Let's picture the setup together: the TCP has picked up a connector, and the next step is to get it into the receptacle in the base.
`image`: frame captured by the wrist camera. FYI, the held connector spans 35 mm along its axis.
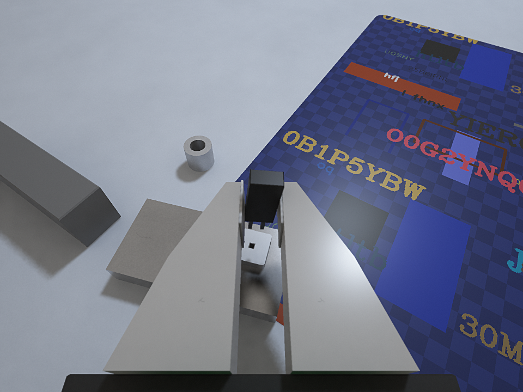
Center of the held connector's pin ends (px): (255, 227)
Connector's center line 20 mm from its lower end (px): (261, 202)
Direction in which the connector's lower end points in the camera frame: [-0.12, 0.54, 0.83]
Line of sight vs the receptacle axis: 25 degrees
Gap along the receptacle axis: 15.4 mm
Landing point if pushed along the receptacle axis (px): (255, 243)
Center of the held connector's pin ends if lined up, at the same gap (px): (245, 228)
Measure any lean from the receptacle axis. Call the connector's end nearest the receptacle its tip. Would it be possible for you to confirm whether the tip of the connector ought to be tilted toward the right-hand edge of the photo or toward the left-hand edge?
It ought to be tilted toward the right-hand edge.
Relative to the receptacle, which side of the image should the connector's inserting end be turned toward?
Right
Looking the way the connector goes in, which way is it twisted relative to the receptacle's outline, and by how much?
Counterclockwise, 15°
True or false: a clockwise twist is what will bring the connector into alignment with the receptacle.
True
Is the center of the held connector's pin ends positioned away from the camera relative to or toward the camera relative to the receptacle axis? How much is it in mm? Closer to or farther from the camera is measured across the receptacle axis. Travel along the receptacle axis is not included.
Away, 0.4 mm
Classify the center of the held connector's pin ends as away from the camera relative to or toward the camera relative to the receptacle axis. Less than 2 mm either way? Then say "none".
none
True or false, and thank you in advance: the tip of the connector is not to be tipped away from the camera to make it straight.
True
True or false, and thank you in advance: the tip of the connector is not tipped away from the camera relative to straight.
False
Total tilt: 6 degrees
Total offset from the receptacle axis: 4.3 mm
